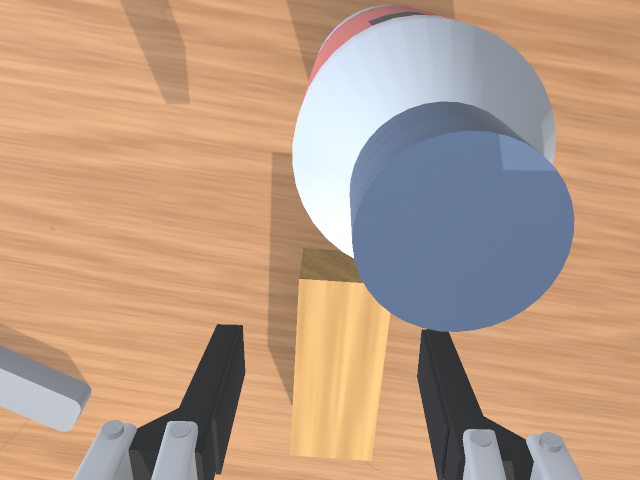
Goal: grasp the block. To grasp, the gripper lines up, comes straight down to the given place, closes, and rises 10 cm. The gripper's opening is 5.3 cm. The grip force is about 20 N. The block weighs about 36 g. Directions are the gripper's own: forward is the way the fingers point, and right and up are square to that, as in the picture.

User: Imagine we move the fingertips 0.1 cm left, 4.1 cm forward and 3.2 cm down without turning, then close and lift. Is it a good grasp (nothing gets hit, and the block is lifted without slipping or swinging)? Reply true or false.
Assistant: true

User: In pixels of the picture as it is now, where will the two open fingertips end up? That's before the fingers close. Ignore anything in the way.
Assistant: [262, 355] and [397, 358]
